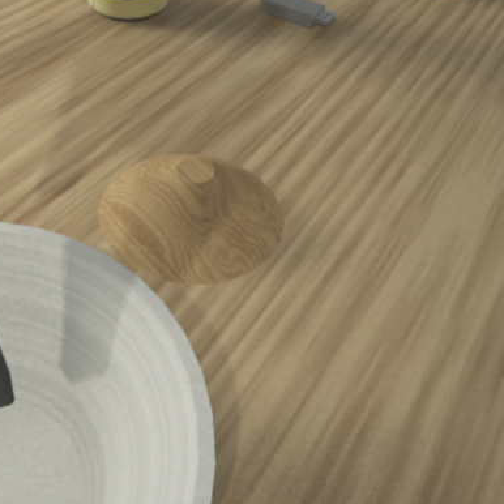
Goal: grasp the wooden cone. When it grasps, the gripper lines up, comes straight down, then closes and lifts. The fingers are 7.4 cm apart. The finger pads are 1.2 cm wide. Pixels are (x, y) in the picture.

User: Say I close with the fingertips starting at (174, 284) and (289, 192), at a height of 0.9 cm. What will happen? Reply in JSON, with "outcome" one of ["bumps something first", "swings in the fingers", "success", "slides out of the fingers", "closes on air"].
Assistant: {"outcome": "slides out of the fingers"}
